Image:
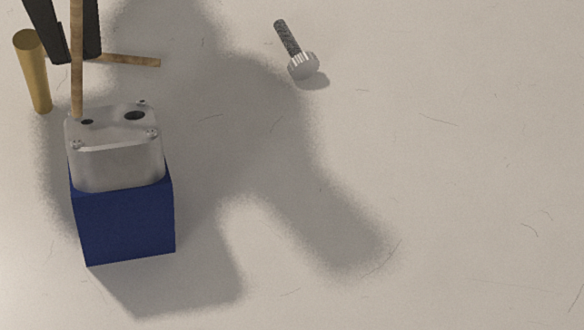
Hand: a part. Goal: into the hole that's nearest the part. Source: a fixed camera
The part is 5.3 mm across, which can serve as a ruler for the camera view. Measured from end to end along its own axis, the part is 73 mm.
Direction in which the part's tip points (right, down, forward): [-0.15, 0.71, 0.69]
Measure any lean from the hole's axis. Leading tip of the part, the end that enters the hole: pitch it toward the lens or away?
Toward the lens
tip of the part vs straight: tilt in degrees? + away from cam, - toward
+15°
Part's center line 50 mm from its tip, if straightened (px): (59, 14)
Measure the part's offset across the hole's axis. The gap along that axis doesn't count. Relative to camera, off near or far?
Far
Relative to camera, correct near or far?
Near
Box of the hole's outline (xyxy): [80, 118, 93, 124]
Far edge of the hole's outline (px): (86, 119)
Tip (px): (76, 114)
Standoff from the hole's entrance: 0.3 cm
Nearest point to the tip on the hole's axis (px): (86, 116)
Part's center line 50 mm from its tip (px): (76, 26)
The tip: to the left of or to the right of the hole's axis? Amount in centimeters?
Left, 0.4 cm
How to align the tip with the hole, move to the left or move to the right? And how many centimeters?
Right, 0.4 cm
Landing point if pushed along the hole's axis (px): (77, 119)
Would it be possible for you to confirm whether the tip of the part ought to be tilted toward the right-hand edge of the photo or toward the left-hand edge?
It ought to be tilted toward the right-hand edge.
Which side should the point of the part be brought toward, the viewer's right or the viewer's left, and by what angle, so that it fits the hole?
The viewer's right, 7°
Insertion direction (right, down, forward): [0.04, 0.85, 0.52]
